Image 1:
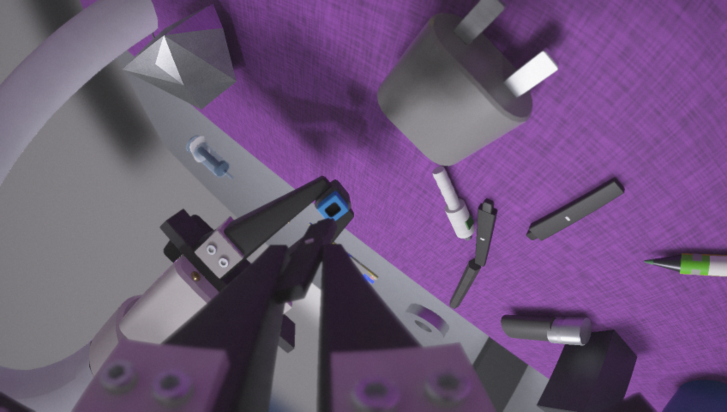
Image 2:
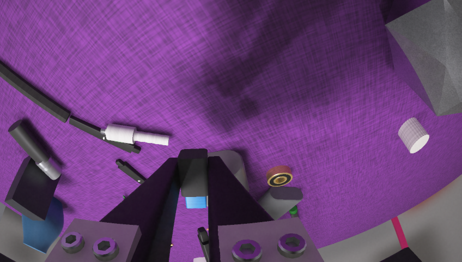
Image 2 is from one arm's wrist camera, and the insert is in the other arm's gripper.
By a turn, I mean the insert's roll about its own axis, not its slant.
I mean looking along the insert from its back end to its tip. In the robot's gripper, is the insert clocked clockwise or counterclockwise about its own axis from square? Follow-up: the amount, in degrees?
counterclockwise, 17.8°
